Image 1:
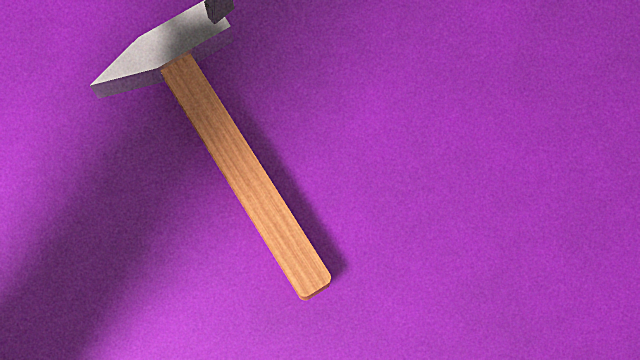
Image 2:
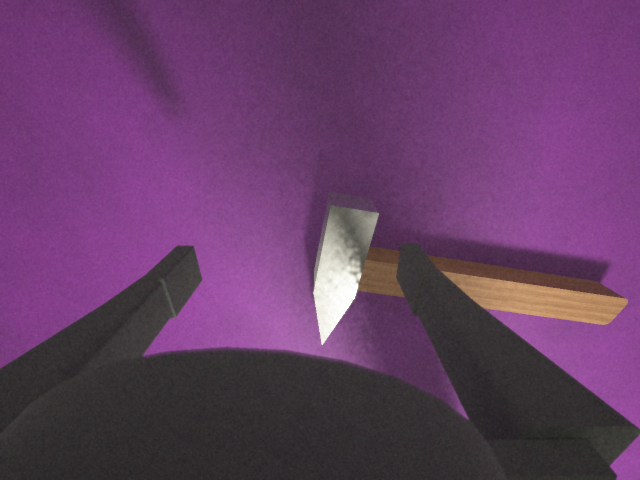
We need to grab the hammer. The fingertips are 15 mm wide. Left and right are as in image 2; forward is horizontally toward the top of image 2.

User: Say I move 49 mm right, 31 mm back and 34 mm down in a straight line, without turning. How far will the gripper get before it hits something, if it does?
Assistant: All the way
